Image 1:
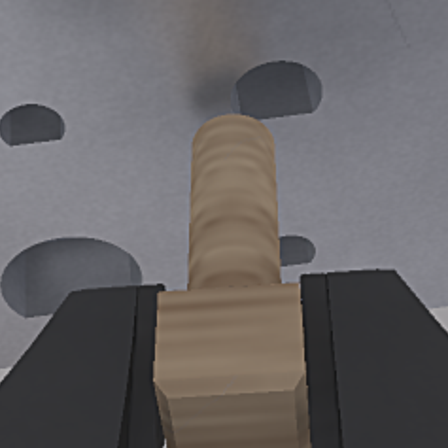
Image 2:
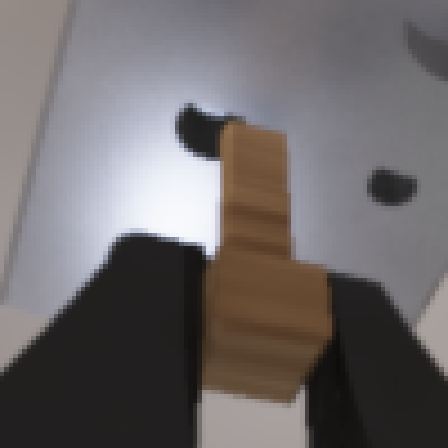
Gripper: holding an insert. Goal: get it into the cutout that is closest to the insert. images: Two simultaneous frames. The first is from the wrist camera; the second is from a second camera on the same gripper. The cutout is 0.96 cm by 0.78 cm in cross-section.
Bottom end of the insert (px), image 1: (233, 146)
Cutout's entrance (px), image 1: (276, 96)
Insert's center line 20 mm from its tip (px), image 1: (234, 289)
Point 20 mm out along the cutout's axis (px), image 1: (306, 242)
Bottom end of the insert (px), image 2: (253, 141)
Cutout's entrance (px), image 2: (211, 129)
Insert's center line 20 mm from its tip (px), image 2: (254, 256)
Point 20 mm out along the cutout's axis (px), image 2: (195, 223)
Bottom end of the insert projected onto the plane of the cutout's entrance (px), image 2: (255, 125)
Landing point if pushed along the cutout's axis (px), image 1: (229, 121)
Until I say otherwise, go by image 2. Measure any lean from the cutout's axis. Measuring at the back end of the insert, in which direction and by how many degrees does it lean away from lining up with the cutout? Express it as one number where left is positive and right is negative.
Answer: -5°
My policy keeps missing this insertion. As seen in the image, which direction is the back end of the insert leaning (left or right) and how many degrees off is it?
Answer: Right, 5 degrees
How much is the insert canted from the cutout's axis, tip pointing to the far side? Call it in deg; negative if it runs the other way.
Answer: -6
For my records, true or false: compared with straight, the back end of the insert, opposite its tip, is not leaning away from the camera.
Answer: False
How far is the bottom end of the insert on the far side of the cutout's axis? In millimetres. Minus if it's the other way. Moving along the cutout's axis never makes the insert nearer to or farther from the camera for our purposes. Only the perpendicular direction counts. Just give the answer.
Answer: -1.6
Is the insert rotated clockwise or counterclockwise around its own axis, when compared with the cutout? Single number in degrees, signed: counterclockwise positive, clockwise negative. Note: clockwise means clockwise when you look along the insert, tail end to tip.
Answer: 0
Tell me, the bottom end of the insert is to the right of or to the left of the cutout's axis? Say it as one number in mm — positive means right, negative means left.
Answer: +5.5
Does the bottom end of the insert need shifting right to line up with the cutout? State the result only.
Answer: No
